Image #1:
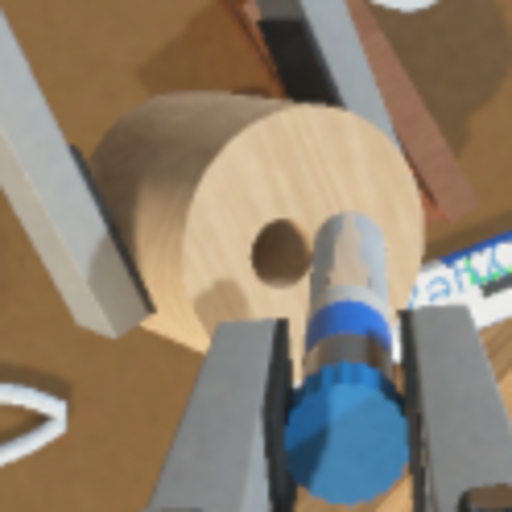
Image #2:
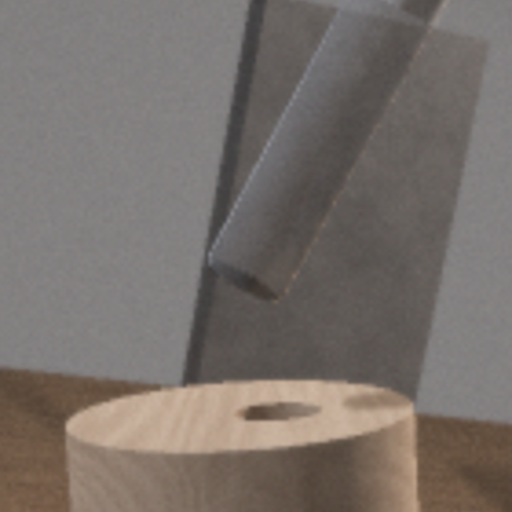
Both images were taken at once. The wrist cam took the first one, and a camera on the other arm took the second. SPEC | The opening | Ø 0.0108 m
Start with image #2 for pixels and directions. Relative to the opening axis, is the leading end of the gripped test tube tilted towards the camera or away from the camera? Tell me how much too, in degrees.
away, 9 deg

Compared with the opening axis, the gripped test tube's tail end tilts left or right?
right

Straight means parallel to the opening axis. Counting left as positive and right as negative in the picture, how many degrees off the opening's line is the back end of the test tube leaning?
-31°

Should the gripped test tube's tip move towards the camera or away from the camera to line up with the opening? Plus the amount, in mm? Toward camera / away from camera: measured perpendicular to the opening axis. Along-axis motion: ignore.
away, 2 mm

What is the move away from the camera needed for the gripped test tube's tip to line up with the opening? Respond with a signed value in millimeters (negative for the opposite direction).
2

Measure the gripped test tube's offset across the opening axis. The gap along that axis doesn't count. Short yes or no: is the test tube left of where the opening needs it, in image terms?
Yes

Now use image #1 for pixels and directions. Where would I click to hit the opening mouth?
(282, 253)

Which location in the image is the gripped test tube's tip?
(349, 244)

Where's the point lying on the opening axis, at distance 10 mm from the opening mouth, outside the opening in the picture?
(316, 263)

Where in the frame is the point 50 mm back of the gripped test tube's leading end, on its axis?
(347, 365)

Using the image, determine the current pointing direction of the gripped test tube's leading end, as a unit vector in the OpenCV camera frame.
[-0.02, -0.18, 0.98]

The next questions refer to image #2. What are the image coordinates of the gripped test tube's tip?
(243, 281)

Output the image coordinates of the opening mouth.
(277, 411)

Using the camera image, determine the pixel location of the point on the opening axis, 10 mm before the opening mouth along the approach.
(273, 329)

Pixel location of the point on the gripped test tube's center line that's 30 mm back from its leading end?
(367, 51)

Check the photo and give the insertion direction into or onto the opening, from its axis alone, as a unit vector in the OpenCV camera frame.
[0.05, 0.99, 0.15]

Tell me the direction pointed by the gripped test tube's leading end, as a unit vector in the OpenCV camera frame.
[-0.47, 0.85, 0.25]

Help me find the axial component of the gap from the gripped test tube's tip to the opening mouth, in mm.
16 mm

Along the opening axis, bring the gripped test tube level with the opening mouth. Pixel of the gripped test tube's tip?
(251, 416)

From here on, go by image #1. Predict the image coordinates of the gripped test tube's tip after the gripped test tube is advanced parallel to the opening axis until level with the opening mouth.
(293, 229)

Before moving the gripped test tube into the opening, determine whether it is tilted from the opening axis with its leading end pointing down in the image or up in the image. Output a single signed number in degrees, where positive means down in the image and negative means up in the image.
-15

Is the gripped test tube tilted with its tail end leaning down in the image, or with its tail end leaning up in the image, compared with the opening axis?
down
